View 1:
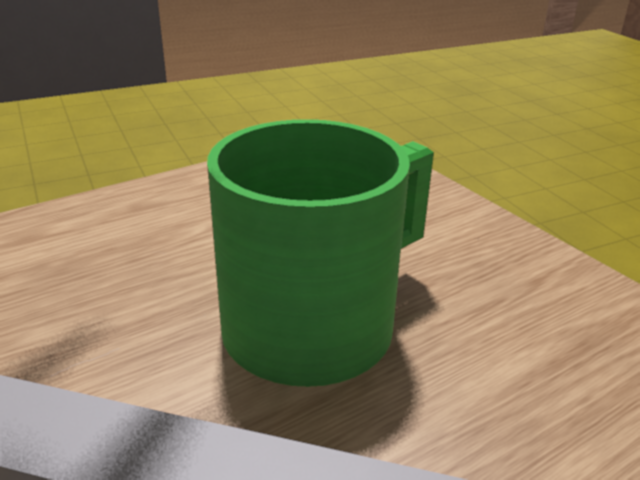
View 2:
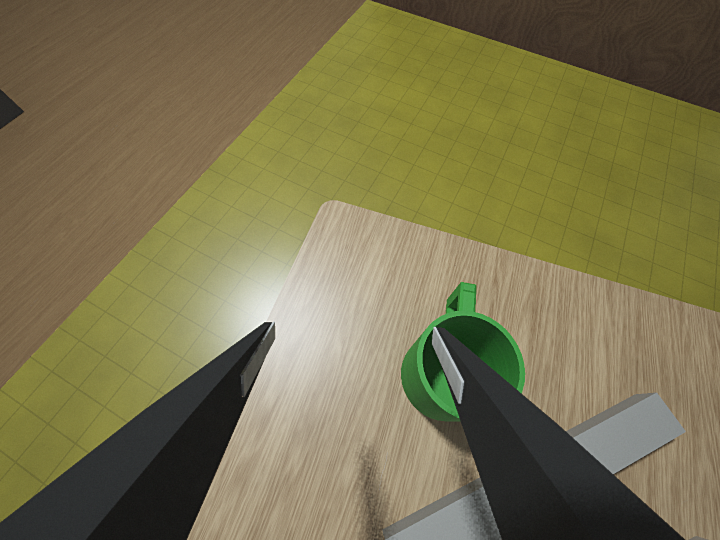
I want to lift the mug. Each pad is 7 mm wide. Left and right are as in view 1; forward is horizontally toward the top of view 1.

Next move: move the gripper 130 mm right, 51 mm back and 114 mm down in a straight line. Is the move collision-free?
No.
